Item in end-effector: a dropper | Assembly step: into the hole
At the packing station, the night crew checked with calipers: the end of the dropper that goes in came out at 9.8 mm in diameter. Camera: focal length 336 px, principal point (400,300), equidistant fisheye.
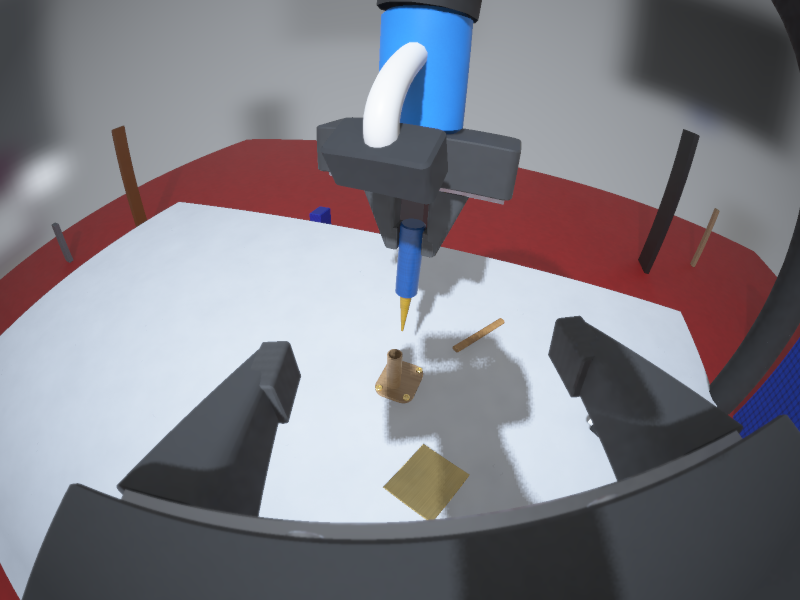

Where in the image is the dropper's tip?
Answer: (402,330)
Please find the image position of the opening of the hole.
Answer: (394,354)
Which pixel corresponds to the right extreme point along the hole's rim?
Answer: (401,354)
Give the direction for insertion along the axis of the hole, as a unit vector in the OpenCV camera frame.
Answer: [-0.05, 0.78, 0.63]
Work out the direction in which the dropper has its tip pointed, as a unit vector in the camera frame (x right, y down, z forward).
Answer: [-0.07, 0.78, 0.62]
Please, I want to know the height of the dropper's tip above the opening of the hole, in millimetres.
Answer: 26.7
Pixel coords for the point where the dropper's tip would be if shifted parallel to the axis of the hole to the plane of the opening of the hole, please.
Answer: (400,352)
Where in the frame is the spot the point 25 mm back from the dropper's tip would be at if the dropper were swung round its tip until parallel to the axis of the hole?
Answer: (403,306)
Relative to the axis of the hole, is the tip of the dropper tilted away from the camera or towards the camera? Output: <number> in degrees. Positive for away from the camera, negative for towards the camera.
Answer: 0
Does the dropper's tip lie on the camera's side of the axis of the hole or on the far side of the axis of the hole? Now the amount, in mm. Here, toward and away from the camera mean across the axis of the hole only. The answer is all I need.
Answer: 2.1 mm to the far side
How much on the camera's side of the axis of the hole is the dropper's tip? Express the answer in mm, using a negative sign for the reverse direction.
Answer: -2.1
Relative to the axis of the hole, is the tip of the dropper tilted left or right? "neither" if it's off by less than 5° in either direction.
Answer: neither
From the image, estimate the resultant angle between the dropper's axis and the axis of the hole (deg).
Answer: 1
